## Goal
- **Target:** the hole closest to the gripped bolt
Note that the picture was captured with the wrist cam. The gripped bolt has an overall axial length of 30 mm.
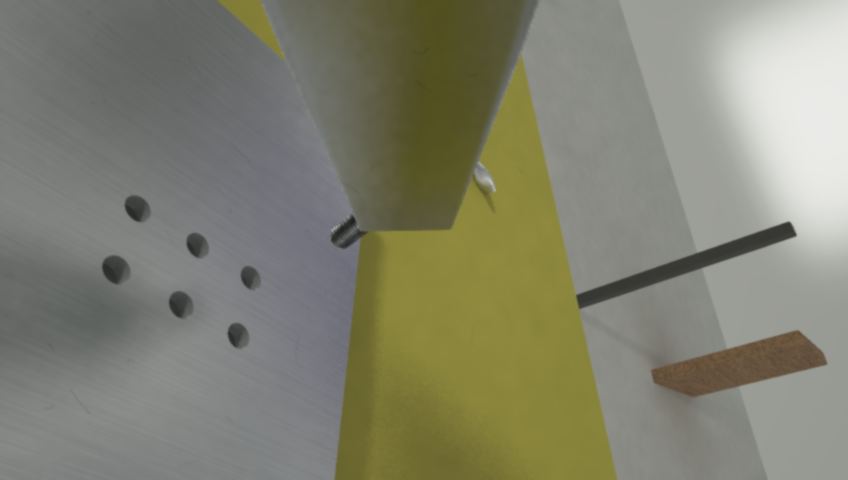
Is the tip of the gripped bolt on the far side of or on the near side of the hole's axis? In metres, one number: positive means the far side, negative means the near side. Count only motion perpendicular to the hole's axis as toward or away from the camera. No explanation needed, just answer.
0.0030

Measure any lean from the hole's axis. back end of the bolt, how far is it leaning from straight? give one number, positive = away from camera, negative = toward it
-9°

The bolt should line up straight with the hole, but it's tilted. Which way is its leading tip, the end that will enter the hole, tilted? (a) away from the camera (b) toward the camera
a
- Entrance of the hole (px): (250, 278)
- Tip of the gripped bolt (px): (338, 239)
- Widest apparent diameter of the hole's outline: 26 px
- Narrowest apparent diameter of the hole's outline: 18 px
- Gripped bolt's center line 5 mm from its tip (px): (353, 228)
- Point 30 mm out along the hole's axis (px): (354, 228)
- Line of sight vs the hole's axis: 47 degrees
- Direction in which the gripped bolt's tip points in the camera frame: [-0.64, 0.43, 0.64]
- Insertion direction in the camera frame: [-0.79, 0.34, 0.51]
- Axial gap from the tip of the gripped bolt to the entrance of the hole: 0.0233 m
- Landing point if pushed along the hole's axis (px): (260, 276)
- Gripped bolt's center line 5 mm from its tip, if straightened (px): (357, 230)
